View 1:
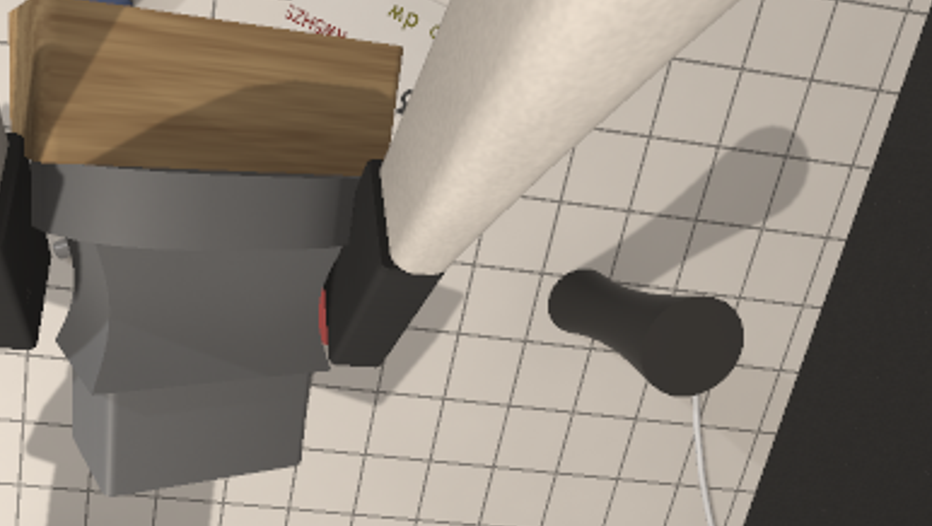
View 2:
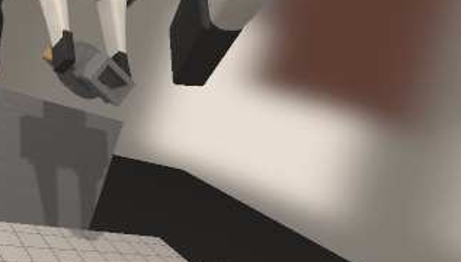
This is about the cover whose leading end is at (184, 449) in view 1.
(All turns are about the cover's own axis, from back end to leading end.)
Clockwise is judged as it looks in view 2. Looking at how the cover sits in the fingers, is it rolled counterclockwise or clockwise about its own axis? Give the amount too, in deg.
clockwise, 22°

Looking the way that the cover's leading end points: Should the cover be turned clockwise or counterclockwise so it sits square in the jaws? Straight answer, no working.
clockwise

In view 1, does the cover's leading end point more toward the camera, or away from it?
away

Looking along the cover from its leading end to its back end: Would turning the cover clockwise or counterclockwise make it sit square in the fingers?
counterclockwise
